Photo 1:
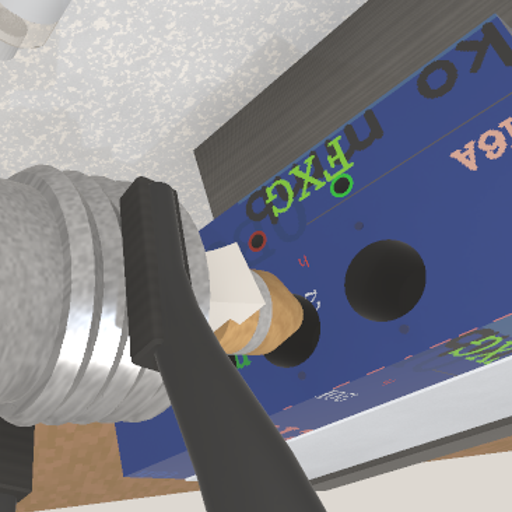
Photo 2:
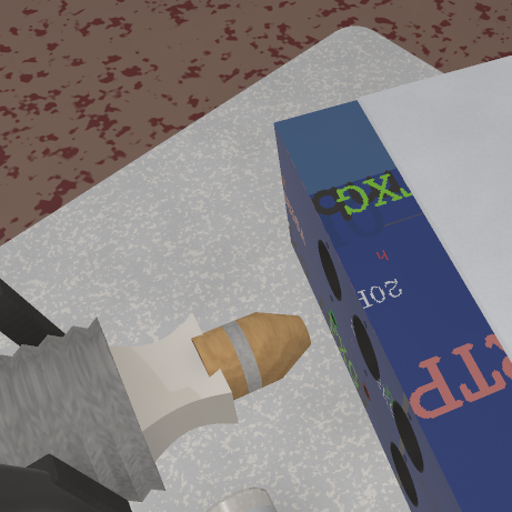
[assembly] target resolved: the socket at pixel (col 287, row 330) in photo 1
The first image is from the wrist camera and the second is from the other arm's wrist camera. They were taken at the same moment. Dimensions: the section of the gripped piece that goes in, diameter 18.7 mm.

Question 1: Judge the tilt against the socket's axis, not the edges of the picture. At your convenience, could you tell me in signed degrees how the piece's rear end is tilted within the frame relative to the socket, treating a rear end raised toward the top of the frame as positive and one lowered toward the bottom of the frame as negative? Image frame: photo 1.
-6.8°
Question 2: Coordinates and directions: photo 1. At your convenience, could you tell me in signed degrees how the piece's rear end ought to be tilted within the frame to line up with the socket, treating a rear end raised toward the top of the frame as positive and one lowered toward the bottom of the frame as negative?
+6.8°
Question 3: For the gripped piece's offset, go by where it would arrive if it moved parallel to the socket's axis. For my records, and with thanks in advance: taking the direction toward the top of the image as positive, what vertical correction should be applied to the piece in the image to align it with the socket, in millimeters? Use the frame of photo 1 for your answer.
-4 mm
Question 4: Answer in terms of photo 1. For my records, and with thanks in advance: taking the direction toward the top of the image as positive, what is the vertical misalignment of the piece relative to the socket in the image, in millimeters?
+4 mm
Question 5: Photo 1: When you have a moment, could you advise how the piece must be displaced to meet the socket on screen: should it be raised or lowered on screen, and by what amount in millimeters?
Lowered, 4 mm
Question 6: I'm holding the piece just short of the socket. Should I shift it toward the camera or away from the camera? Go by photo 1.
I should shift it away from the camera.
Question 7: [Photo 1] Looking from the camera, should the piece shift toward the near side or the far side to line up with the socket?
Far side
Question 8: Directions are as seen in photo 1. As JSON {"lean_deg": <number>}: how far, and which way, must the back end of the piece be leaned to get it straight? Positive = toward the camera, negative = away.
{"lean_deg": 2.0}
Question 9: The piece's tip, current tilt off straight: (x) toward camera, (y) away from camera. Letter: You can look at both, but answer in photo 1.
x
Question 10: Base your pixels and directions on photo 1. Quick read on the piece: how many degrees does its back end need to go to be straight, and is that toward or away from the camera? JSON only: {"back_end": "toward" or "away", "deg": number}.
{"back_end": "toward", "deg": 2.0}
